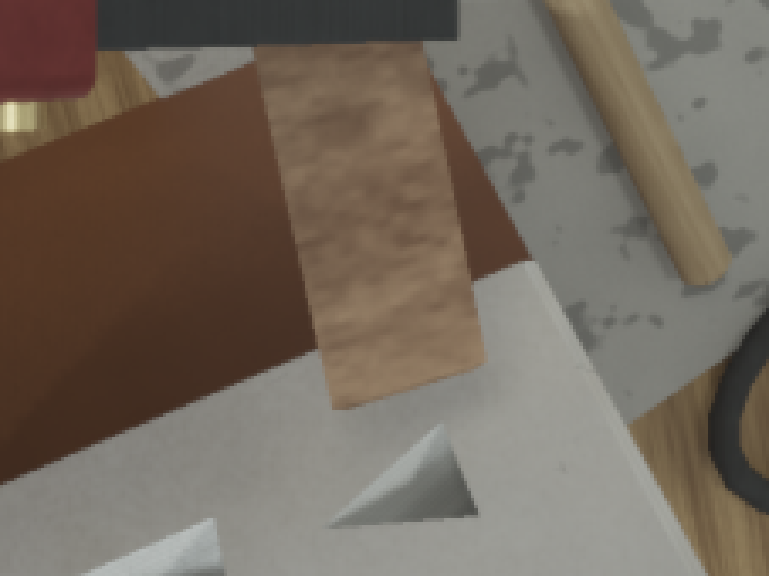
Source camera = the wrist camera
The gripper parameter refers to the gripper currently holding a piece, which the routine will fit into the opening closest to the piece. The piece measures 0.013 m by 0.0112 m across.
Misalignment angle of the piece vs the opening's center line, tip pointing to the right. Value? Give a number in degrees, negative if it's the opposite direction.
-10.1

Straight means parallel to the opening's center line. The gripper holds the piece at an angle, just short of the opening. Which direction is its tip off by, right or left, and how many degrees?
Left, 10.1 degrees

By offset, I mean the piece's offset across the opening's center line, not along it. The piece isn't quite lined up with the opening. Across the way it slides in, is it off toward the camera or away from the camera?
away

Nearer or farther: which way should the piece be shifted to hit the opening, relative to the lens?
Nearer

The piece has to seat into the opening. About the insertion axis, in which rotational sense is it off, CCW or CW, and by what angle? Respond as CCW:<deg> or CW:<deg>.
CCW:37.0

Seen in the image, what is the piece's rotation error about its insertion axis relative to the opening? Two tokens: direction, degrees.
anticlockwise 37.0

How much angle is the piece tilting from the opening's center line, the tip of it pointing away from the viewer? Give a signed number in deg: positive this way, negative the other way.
-11.3

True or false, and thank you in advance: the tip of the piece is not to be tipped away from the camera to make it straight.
False

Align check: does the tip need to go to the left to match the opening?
yes

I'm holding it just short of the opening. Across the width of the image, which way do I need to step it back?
To the left.
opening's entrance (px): [413, 487]
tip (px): [400, 378]
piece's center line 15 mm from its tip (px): [363, 204]
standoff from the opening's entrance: 9 mm
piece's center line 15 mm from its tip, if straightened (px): [337, 228]
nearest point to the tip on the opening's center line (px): [375, 399]
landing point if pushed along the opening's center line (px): [437, 466]
